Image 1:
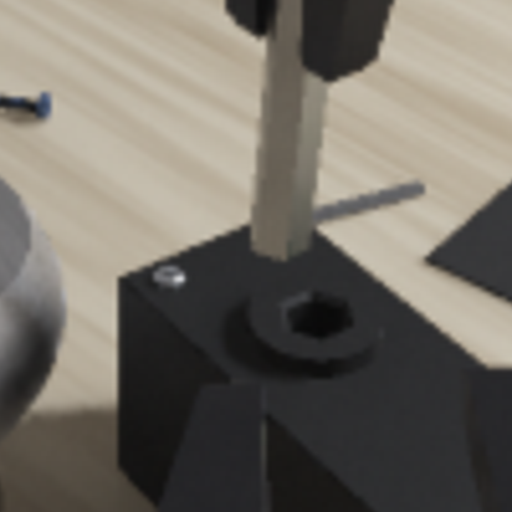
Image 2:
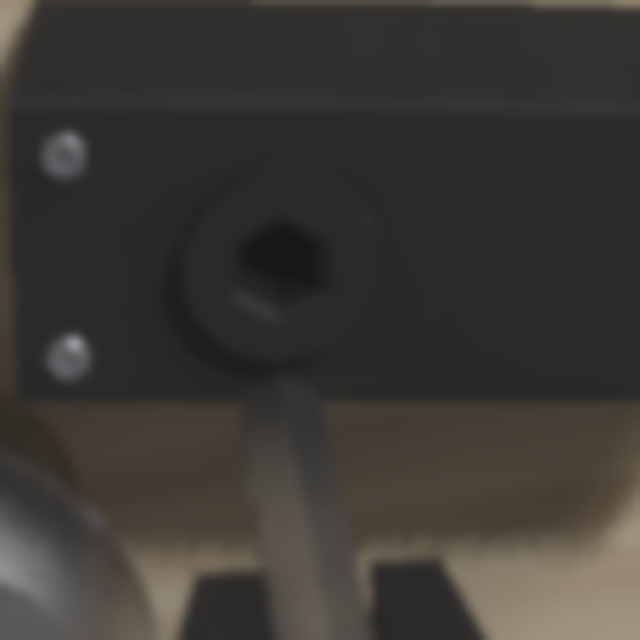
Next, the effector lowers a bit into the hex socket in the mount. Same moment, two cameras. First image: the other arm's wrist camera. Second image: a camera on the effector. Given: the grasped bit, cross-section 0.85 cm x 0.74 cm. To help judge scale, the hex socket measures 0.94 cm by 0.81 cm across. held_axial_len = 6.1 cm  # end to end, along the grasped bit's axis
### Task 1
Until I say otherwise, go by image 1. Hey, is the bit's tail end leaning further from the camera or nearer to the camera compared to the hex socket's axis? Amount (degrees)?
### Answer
nearer, 1°
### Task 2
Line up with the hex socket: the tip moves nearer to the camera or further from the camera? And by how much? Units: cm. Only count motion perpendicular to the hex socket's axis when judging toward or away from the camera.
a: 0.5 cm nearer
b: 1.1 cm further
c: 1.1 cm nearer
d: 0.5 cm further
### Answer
d
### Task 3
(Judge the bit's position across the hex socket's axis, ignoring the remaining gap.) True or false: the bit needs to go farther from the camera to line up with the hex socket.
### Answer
True
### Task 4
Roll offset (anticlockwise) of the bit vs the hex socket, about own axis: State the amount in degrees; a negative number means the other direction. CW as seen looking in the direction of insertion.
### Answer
4
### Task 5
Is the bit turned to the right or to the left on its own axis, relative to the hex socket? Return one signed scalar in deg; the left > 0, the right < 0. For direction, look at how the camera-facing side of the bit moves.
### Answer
-4
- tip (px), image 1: (278, 243)
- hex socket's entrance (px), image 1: (316, 314)
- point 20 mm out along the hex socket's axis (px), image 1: (327, 201)
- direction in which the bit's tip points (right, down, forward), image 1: [-0.10, 0.76, 0.64]
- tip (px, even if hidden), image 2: (280, 411)
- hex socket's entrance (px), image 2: (280, 271)
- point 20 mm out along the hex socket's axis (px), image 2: (291, 358)
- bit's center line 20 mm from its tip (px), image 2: (299, 518)
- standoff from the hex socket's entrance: 1.6 cm
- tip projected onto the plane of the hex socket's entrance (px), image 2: (272, 341)
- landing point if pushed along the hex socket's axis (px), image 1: (272, 331)
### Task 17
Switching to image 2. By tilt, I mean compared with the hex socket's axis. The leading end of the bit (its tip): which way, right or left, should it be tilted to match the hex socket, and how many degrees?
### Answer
Right, 2°
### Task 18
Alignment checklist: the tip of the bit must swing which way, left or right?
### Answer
right
